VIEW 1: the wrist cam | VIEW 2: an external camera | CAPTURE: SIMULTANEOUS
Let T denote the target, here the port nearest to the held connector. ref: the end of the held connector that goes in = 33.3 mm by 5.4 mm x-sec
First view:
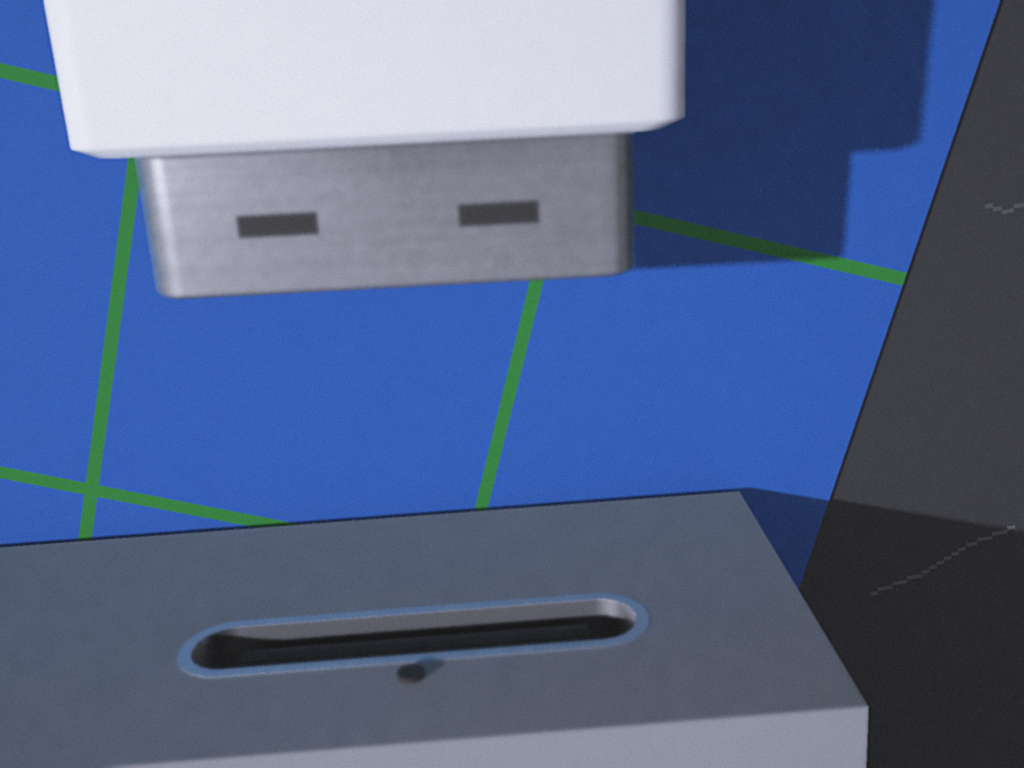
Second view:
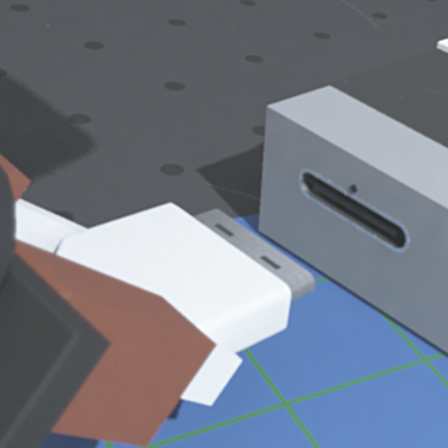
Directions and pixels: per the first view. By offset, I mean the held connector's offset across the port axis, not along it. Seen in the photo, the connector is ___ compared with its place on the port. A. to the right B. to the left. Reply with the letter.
A

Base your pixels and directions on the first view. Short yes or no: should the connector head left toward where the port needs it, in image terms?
Yes

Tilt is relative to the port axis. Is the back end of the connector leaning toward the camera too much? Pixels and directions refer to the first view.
Yes

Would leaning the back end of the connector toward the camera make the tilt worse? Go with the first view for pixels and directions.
Yes

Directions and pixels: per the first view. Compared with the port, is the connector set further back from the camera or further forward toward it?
Further back

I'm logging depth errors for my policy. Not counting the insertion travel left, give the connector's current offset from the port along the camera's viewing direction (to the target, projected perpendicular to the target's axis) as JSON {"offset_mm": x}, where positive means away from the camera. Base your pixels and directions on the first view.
{"offset_mm": 0.8}
